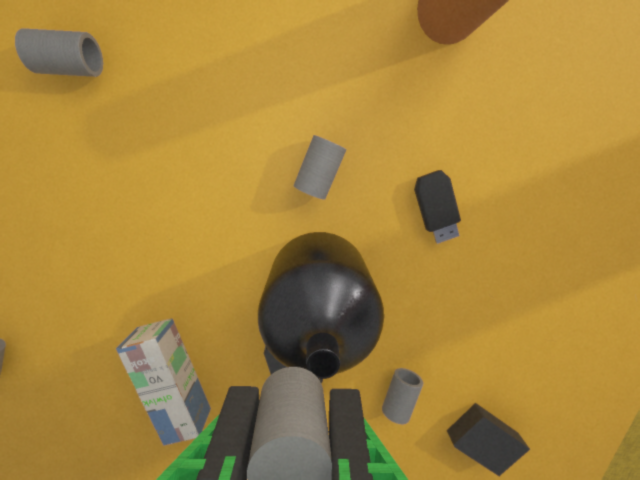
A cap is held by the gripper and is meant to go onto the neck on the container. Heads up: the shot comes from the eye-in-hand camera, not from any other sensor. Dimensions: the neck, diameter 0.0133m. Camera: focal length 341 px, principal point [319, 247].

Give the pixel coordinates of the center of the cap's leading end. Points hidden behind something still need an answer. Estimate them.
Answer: [292, 395]
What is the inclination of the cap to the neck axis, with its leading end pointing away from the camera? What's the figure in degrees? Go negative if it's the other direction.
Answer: 5
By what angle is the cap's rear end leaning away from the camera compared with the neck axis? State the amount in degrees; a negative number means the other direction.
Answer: -5
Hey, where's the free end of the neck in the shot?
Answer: [323, 364]
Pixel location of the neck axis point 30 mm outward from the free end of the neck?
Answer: [326, 425]
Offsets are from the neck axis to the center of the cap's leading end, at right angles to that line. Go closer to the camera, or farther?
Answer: Farther.
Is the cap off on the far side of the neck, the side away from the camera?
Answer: No
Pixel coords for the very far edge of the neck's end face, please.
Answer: [322, 379]
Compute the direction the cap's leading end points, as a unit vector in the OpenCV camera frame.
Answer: [-0.06, -0.19, 0.98]
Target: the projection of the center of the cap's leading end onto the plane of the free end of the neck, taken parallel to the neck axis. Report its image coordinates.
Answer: [295, 353]
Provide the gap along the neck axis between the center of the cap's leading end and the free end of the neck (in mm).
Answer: 23
